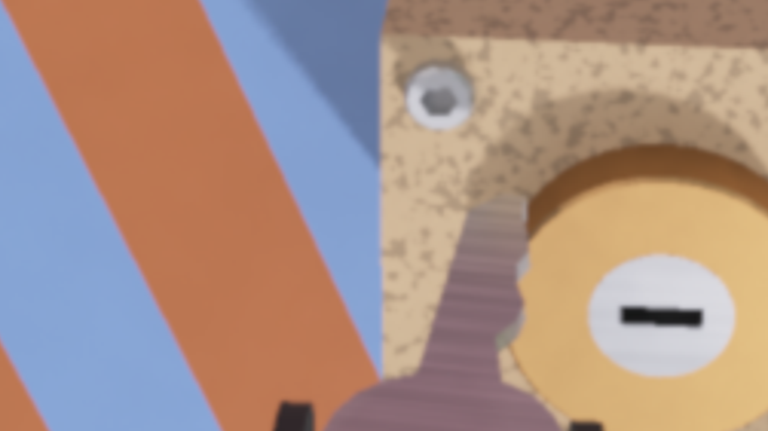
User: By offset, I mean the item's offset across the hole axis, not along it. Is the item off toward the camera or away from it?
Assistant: toward

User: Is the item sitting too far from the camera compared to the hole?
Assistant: No

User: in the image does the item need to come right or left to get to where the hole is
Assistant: right

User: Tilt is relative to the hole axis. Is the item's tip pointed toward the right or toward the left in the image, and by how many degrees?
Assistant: Toward the right, 7°

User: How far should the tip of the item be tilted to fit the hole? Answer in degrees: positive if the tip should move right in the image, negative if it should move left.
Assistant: -7°
